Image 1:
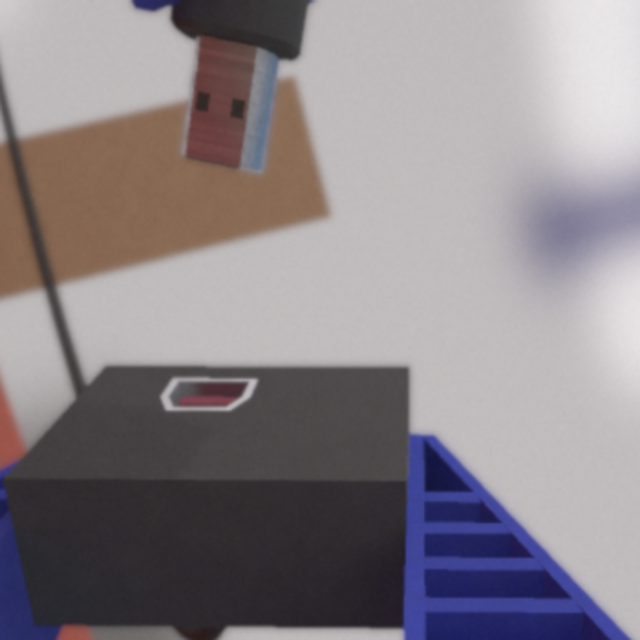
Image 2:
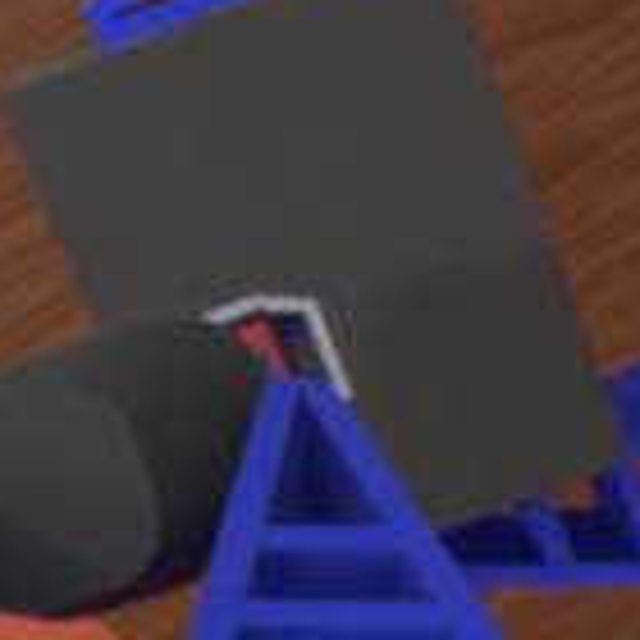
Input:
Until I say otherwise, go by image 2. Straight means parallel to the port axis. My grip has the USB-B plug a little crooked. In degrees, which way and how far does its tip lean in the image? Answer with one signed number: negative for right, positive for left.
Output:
-14°

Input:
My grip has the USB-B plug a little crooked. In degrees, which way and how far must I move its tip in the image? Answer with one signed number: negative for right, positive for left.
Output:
14°

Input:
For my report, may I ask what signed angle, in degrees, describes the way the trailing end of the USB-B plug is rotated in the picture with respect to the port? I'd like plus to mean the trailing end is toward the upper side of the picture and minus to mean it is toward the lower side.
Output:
+7°

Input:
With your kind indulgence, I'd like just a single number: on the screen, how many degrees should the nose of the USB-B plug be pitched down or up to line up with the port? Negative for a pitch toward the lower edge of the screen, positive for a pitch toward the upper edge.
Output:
+7°

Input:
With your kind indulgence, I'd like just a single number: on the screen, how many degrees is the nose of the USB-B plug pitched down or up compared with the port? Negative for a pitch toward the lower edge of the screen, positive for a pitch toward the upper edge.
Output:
-7°

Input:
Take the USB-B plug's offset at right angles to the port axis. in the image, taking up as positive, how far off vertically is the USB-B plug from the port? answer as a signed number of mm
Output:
+3.5 mm

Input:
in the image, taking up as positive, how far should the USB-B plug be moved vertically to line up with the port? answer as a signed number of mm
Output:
-3.5 mm

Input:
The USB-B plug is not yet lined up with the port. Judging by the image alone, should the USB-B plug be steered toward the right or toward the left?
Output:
Toward the right

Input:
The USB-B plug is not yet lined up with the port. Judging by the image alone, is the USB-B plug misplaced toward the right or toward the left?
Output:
Toward the left

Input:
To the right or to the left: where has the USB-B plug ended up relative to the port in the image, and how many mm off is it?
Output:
To the left, 1.4 mm
